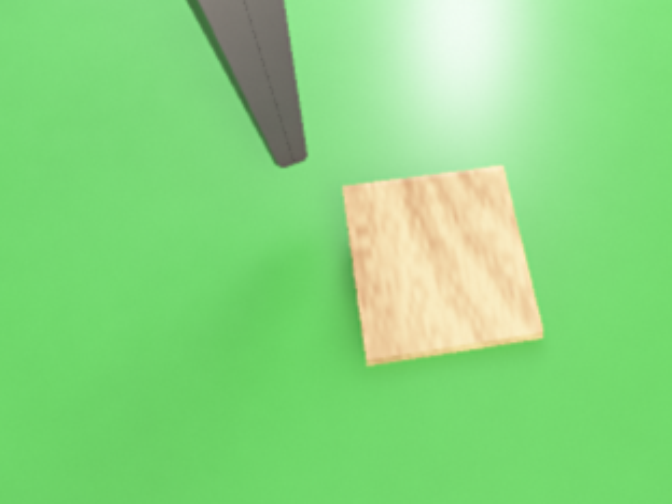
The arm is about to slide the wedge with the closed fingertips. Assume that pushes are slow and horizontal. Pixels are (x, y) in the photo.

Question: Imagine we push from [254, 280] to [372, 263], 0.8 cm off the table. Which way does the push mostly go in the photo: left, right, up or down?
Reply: right

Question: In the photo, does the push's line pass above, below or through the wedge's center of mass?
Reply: Through it

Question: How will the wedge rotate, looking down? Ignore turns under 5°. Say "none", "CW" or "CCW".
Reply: none
